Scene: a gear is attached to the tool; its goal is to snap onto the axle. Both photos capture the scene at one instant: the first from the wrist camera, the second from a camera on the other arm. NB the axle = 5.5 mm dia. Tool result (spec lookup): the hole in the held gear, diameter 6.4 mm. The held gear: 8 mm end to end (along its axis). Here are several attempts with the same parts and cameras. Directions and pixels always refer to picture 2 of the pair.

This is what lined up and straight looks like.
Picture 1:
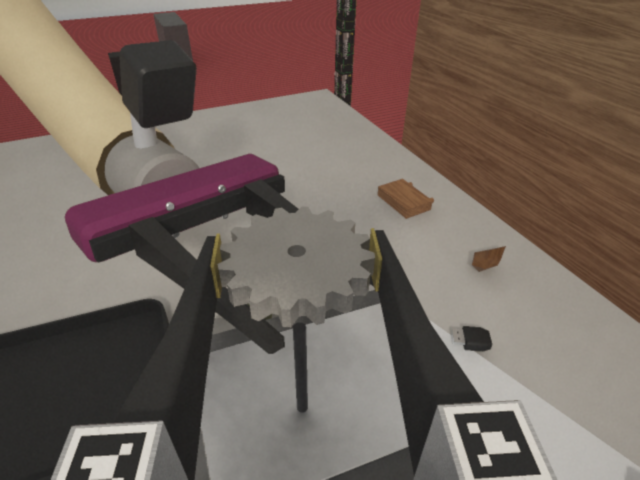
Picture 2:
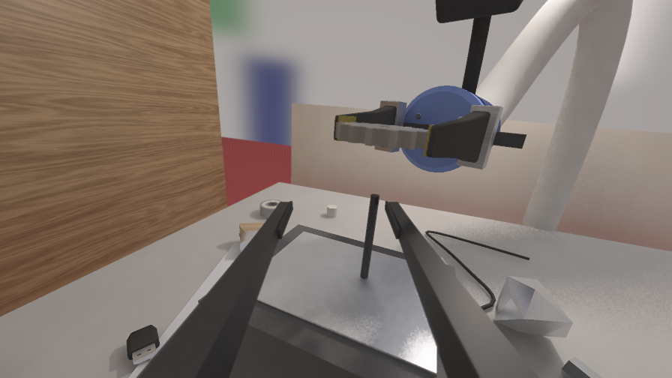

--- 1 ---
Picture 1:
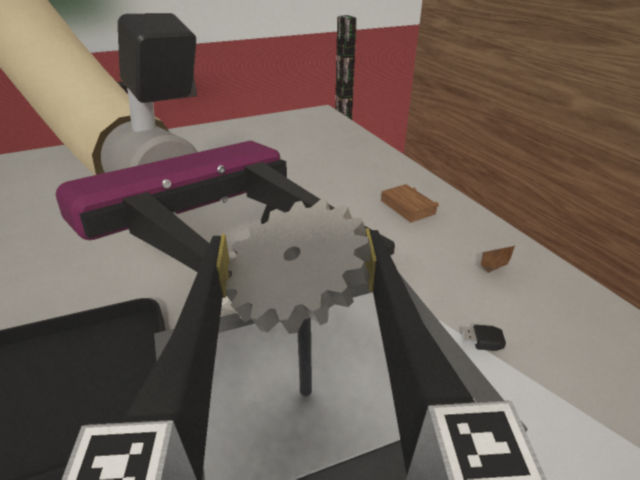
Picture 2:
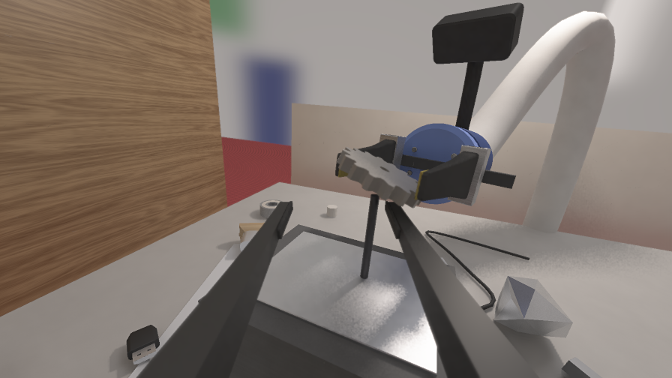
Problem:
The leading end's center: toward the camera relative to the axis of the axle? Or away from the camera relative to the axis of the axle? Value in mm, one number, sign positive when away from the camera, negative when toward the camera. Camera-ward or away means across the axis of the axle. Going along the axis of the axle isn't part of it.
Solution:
-1.2
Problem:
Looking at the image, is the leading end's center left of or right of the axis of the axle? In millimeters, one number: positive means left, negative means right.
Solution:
-0.4
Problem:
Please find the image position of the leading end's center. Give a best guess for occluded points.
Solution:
(377, 180)

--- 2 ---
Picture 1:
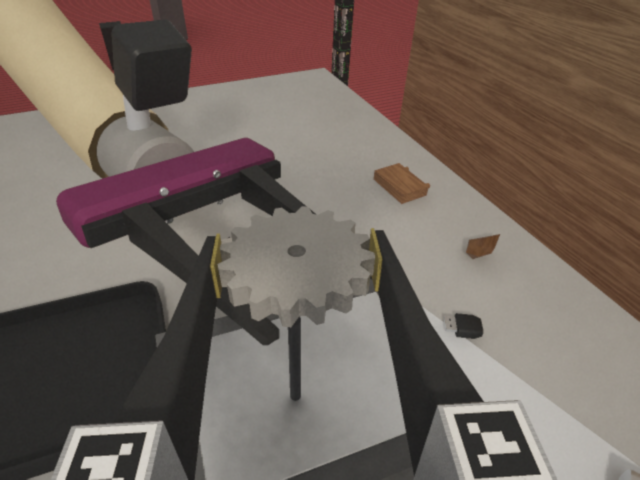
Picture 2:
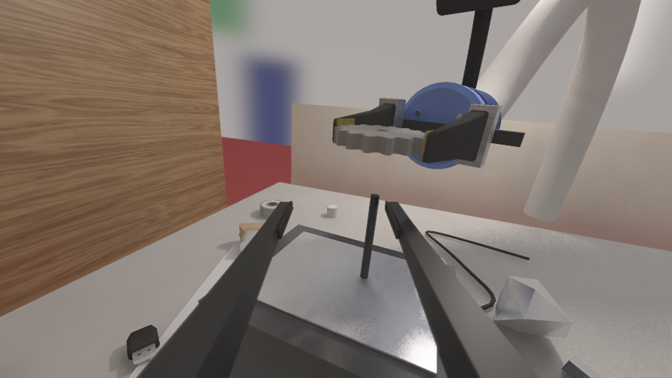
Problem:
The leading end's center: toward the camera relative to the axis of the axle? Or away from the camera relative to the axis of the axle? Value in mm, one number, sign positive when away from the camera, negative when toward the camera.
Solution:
1.2
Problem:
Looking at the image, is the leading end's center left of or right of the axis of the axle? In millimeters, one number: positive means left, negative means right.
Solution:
0.9
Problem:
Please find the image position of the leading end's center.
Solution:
(380, 144)

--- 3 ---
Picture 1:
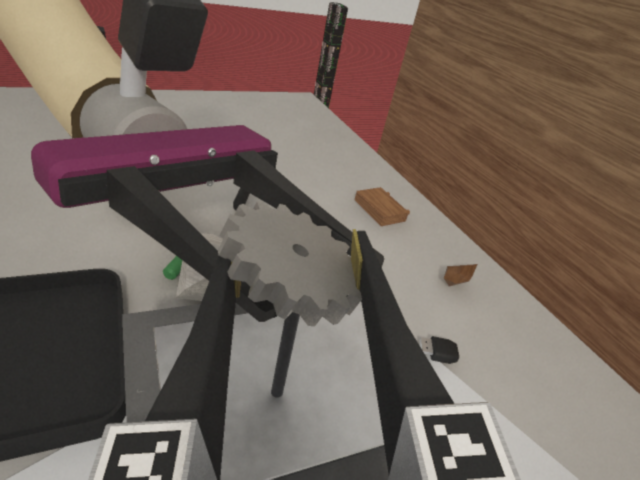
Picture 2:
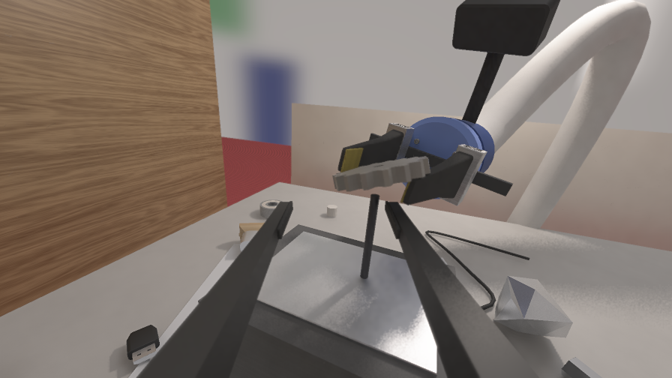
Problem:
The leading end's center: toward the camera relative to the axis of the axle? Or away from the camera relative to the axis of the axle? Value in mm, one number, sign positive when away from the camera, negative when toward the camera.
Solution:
-4.4
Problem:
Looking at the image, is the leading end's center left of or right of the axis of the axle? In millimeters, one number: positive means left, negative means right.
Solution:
-1.9
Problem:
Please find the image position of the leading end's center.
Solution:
(380, 179)

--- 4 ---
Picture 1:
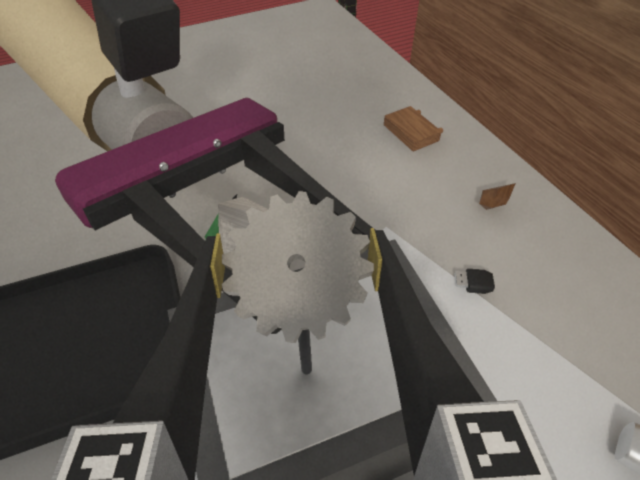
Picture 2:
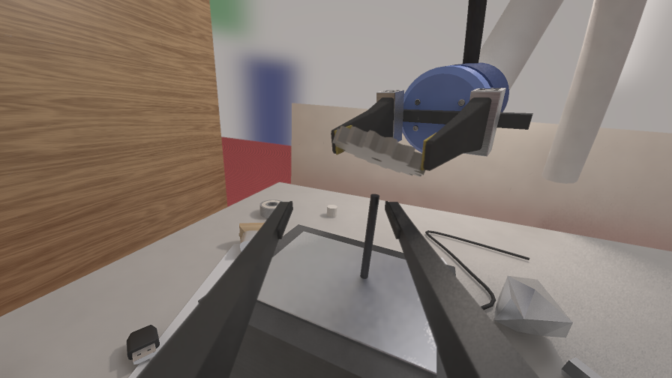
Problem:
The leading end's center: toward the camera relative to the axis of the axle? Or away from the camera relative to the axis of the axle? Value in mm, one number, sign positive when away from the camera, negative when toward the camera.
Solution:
-3.3
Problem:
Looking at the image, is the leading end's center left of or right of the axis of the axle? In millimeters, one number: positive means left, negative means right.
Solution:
1.9
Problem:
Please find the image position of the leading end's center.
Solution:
(376, 159)
